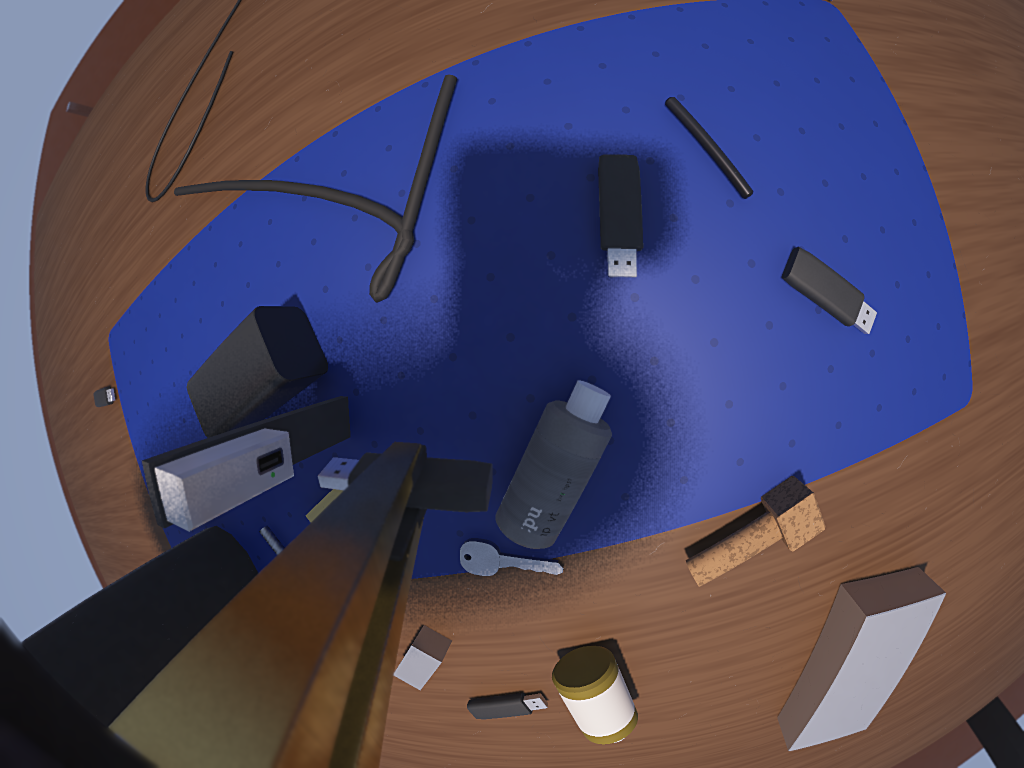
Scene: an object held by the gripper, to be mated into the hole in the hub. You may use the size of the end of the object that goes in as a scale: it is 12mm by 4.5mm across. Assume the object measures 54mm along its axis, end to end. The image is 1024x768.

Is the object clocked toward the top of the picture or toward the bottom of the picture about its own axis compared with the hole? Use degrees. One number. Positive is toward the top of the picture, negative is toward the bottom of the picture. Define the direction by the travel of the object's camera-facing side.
-12

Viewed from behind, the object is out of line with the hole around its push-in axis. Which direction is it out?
Counterclockwise

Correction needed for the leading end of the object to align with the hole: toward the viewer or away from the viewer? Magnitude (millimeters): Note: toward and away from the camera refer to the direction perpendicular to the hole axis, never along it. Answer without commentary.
0.0 mm

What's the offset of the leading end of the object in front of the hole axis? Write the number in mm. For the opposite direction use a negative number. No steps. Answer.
0.0

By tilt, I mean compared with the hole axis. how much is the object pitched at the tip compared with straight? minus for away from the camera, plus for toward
+8°

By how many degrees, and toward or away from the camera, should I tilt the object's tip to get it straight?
8 degrees, away from the camera.

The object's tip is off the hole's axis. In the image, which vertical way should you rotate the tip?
Up

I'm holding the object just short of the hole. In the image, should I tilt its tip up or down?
Up

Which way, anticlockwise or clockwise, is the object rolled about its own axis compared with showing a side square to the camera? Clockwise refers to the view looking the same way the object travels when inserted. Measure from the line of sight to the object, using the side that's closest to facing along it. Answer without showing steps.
Anticlockwise
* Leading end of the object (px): [326, 471]
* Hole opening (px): [270, 461]
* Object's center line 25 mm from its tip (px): [397, 479]
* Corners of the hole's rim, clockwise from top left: [258, 459], [280, 449], [282, 462], [260, 472]
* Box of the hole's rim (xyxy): [258, 449, 282, 472]
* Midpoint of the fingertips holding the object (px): [412, 471]
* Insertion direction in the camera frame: [-0.98, -0.05, 0.19]
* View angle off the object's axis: 61 degrees
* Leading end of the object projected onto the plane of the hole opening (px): [270, 460]
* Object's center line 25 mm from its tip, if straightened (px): [392, 482]
